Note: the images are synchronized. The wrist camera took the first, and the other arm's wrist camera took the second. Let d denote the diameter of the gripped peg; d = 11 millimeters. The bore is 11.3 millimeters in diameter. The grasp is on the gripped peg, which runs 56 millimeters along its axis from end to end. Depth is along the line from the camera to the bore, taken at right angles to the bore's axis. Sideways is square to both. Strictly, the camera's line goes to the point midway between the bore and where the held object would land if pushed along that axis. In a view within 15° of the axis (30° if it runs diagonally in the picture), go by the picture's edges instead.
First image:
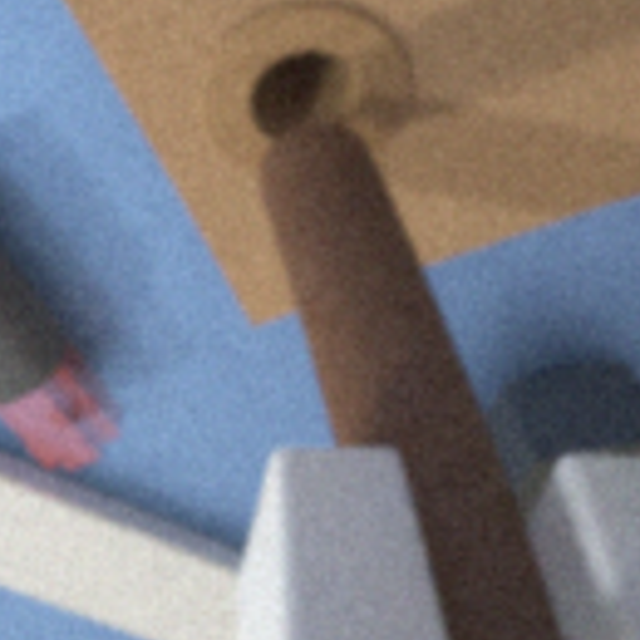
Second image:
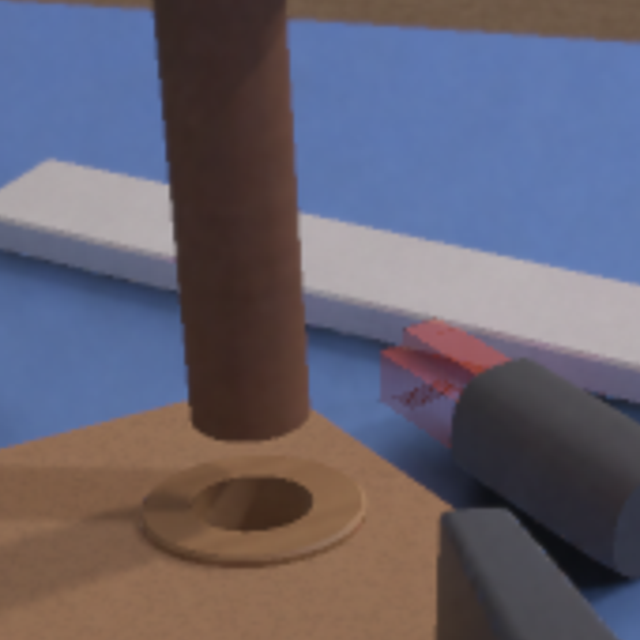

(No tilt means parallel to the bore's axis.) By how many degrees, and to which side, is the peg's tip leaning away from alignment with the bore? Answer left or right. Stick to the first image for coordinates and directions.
1.9 degrees, left
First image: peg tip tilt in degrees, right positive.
-1.9
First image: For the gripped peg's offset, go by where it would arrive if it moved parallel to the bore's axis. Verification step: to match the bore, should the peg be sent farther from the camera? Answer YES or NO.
NO
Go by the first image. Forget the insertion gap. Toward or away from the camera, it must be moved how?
Toward the camera
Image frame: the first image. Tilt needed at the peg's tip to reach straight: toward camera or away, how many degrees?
Toward, 2.7°
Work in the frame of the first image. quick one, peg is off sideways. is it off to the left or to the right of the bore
to the left
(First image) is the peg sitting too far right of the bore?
no
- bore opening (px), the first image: (307, 100)
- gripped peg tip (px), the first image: (316, 173)
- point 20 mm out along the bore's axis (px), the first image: (352, 231)
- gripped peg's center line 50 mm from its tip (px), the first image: (466, 617)
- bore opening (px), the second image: (252, 503)
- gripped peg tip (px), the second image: (250, 414)
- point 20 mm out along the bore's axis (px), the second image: (239, 298)
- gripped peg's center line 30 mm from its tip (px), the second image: (226, 98)
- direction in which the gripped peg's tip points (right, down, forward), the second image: [0.09, 0.87, 0.49]
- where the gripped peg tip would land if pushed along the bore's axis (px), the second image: (254, 487)
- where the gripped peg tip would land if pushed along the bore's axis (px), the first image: (301, 127)
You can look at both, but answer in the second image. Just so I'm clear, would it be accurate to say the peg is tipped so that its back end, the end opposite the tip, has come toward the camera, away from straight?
Yes
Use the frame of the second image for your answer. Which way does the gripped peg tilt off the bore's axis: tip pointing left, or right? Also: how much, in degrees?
right, 0.8°
